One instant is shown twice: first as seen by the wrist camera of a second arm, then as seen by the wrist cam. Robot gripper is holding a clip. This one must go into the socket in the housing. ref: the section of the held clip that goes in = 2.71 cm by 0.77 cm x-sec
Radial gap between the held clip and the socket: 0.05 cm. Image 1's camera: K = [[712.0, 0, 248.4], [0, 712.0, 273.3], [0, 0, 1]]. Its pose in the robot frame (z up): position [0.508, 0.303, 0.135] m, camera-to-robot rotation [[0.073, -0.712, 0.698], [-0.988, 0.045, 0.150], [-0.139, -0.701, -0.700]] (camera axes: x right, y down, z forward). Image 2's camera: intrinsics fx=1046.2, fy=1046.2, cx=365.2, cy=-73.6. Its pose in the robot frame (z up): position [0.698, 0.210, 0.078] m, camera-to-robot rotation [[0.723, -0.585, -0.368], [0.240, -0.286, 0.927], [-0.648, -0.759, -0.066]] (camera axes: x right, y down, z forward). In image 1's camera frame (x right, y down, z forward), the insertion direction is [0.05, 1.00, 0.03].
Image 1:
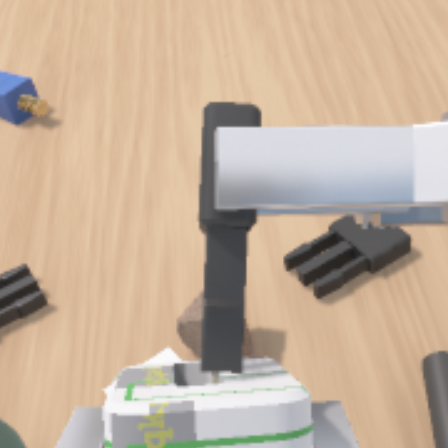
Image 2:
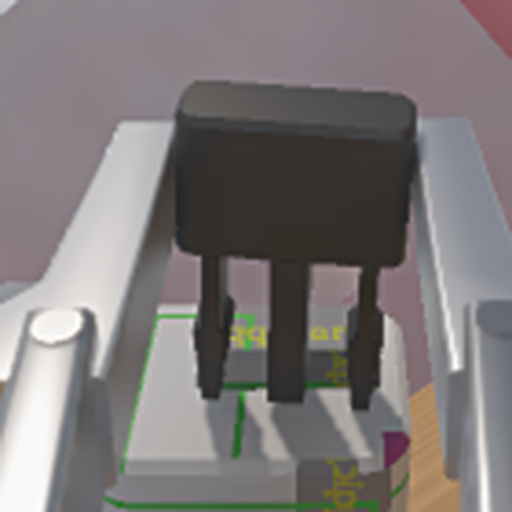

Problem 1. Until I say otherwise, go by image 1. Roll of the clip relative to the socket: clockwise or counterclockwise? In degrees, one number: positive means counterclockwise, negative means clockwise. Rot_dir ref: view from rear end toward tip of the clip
-4

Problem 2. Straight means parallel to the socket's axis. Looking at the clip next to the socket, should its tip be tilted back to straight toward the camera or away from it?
Its tip should be tilted back away from the camera.

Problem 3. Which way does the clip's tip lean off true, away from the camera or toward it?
Toward

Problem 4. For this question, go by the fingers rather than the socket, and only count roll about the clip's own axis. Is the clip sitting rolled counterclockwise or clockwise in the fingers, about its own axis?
Clockwise

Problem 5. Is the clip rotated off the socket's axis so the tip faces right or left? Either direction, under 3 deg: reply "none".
Left

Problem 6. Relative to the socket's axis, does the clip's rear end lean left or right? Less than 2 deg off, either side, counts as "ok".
Right

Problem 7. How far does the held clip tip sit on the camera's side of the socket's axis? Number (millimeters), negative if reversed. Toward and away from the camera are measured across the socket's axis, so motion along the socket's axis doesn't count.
0
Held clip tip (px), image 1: [219, 364]
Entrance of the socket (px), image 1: [195, 372]
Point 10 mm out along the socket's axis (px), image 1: [193, 322]
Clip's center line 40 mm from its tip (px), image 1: [228, 163]
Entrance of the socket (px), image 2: [289, 369]
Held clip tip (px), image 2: [287, 385]
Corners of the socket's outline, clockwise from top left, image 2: [200, 350], [380, 349], [383, 390], [193, 390]
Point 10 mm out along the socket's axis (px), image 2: [290, 314]
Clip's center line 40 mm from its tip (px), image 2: [295, 159]
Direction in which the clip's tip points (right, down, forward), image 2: [-0.06, 0.92, 0.39]
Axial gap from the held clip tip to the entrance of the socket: 1 mm
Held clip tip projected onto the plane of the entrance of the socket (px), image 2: [287, 392]
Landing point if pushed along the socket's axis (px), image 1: [220, 371]

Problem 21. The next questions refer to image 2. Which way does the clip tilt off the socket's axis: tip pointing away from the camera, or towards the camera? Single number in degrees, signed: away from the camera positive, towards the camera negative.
6
